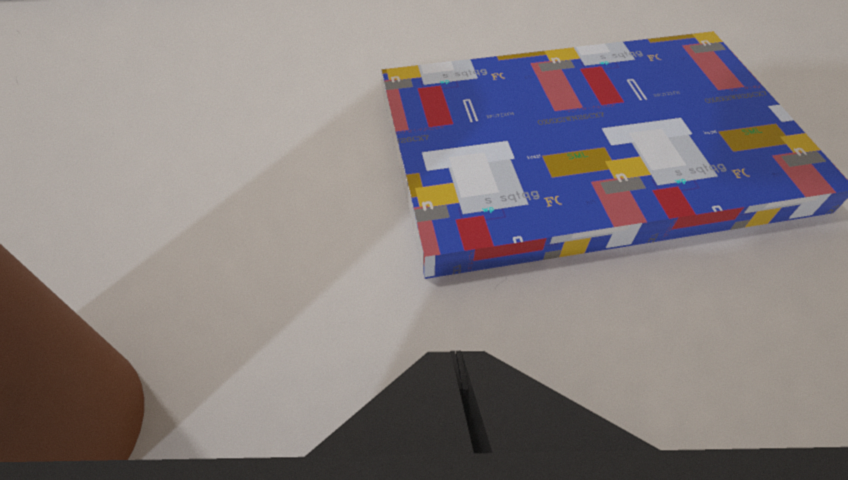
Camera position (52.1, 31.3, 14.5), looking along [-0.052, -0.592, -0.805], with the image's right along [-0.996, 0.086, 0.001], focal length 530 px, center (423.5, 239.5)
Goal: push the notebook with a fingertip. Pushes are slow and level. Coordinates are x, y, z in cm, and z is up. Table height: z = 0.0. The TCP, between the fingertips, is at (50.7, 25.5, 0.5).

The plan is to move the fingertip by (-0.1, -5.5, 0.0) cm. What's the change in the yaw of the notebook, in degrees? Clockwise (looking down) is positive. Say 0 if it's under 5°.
12

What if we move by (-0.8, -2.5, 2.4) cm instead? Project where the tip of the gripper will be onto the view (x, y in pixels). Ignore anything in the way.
(479, 241)

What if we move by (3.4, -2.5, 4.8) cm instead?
(304, 194)

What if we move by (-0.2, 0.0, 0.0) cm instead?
(461, 366)

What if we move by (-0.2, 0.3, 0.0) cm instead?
(465, 377)
